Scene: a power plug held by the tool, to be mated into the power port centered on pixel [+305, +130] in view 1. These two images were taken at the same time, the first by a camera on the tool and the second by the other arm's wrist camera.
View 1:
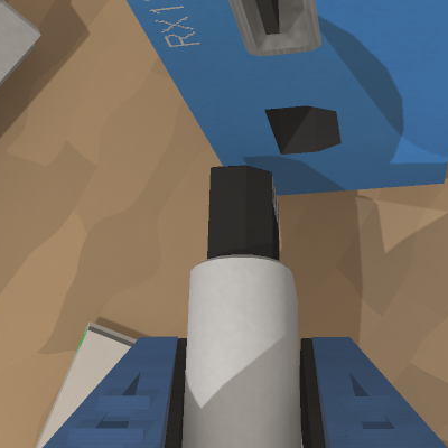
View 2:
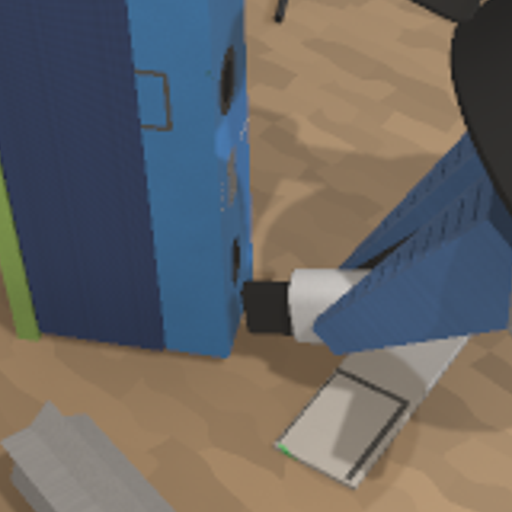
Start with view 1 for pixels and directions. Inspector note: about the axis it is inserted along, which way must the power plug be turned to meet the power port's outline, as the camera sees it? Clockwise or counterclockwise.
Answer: counterclockwise
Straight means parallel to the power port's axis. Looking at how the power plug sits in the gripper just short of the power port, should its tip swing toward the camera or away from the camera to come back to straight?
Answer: Its tip should swing 8° toward the camera.
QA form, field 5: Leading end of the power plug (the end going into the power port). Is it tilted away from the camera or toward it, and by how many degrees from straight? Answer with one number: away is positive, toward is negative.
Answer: 8°
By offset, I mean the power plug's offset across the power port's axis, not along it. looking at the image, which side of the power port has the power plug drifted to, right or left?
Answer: left
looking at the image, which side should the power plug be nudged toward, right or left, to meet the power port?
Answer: right
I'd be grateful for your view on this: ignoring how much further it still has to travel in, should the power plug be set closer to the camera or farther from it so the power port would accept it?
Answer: closer
